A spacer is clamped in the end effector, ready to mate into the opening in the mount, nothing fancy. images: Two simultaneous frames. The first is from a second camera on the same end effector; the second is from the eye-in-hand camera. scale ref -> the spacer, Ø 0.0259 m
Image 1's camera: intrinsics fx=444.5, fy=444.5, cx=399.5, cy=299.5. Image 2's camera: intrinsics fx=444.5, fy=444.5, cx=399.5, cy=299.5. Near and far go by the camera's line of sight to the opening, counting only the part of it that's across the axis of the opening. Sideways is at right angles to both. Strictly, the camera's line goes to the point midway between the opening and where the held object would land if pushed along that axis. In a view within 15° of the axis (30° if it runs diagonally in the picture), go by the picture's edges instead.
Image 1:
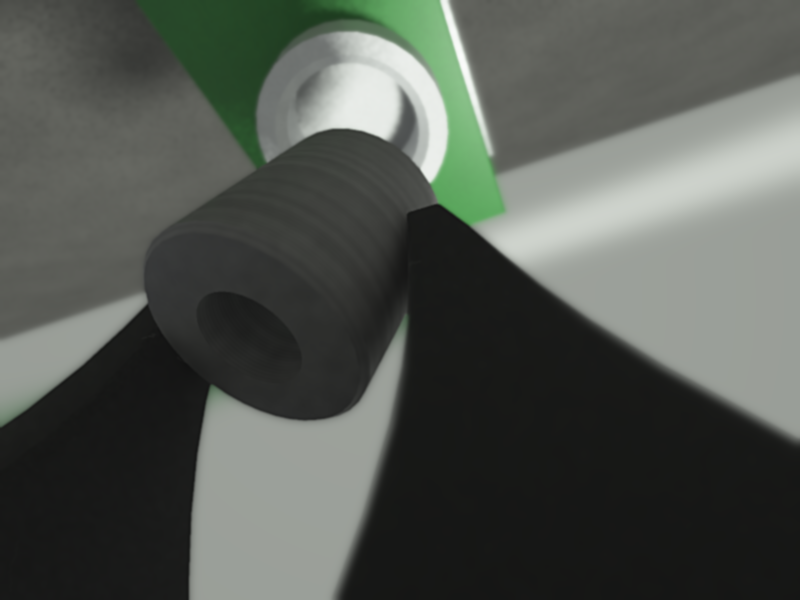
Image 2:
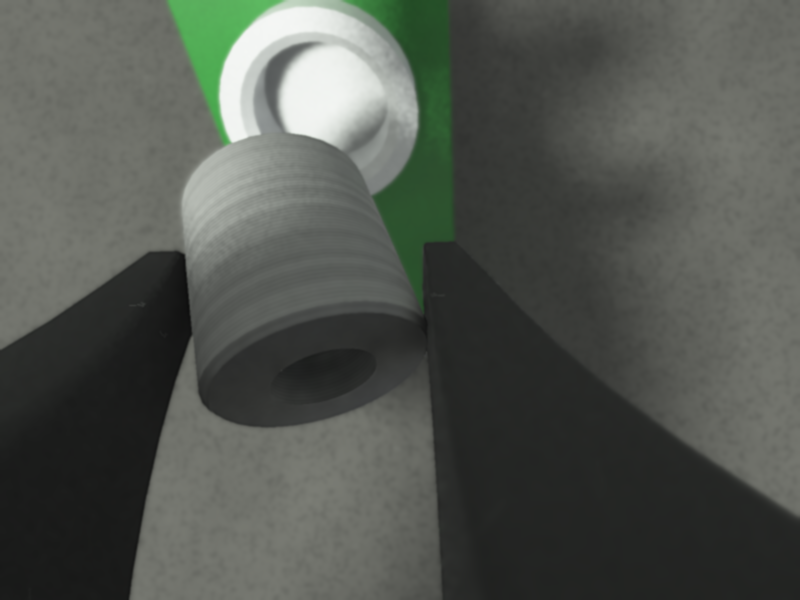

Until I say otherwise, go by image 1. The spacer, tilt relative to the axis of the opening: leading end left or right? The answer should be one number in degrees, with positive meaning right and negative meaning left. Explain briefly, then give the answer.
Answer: Leading end at (356, 218)
20 mm back along its center line: (286, 298)
If it were straight, that would be at (348, 317)
The difference has a component of 64.1 px left
At about 8.93 px/mm, that's 64.1 / 8.93 = 7.2 mm
Its tail end leans asin(7.2 / 20) = 21° that way, so its leading end points right
=> 21
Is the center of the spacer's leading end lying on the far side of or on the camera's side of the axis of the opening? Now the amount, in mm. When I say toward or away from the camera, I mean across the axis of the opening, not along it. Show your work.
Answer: Image 1: leading end at (356, 218), opening at (353, 138)
Image 2: leading end at (280, 212), opening at (321, 121)
Let g be the gap along the axis, d the offset away from image 1's camera, and s the offset to the right in image 1
s ≈ 2.0 mm
In image 1 it looks 10.8 mm out along the axis: 0.41 g + 0.91 d - 0.02 s = 10.8
In image 2 it looks 13.7 mm out along the axis: 0.4 g - 0.91 d - 0.09 s = 13.7
Solving: g = 30.5 mm, d = -1.8 mm
=> camera's side, 1.8 mm
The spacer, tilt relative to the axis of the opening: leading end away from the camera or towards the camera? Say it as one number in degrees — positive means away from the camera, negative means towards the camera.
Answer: 2
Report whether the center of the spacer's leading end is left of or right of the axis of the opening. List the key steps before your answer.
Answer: Leading end at (356, 218), opening at (353, 138)
Gap along the axis ≈ 30.6 mm
Pushed straight in, it lands at (364, 130)
Its miss has a component of 10.2 px right
Scale that way ≈ 5.12 px/mm
Offset = 10.2 / 5.12 = 2.0 mm
=> right
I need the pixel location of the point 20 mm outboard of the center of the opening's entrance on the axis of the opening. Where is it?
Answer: (346, 190)
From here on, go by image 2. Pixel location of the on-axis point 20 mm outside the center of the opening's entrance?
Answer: (307, 171)
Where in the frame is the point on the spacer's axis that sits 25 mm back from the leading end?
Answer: (320, 360)
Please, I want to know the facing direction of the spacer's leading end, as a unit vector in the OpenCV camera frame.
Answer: [-0.32, -0.78, 0.53]
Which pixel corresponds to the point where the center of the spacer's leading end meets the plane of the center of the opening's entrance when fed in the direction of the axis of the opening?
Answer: (307, 125)
